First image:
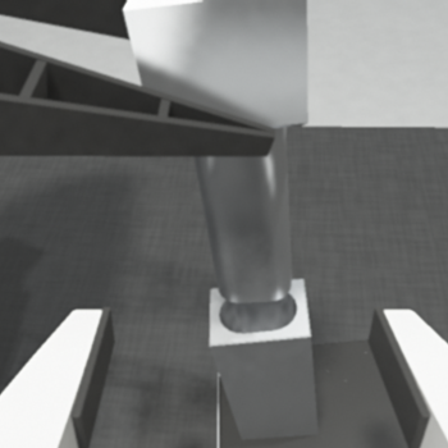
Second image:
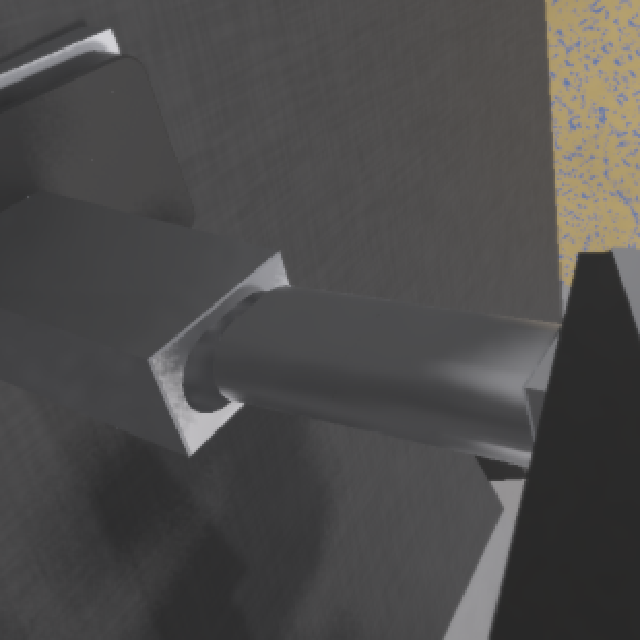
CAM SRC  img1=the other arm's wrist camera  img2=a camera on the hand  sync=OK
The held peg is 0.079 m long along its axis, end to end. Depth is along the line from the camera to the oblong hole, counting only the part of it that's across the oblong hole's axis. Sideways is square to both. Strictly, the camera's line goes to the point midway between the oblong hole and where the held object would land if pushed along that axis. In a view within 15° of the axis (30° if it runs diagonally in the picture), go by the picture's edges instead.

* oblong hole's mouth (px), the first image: (257, 310)
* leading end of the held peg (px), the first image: (254, 284)
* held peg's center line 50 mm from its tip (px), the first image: (236, 119)
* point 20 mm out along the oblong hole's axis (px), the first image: (248, 264)
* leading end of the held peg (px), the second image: (263, 341)
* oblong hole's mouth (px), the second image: (238, 350)
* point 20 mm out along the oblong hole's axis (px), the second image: (334, 381)
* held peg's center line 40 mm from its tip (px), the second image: (484, 381)
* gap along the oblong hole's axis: 7 mm
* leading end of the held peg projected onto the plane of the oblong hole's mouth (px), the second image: (231, 331)
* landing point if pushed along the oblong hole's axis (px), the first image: (257, 299)
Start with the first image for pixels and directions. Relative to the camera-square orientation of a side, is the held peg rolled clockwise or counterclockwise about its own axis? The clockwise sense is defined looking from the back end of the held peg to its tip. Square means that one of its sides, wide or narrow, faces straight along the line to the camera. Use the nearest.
clockwise
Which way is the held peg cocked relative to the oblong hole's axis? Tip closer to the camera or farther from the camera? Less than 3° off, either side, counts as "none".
closer
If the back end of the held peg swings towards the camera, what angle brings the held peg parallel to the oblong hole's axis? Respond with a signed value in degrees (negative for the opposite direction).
4.9
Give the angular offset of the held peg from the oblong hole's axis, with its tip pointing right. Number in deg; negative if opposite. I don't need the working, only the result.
-3.3
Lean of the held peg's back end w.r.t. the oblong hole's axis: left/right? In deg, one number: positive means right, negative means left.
3.3
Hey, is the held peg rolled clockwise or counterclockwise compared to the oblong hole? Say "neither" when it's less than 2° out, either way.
clockwise
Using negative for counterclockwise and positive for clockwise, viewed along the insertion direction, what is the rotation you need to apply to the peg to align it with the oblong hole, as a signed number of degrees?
-2.9°
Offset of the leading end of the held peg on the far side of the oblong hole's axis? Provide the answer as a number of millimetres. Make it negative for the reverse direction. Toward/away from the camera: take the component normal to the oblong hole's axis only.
4
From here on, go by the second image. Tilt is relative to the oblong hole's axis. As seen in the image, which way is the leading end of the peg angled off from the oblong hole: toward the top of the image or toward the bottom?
bottom
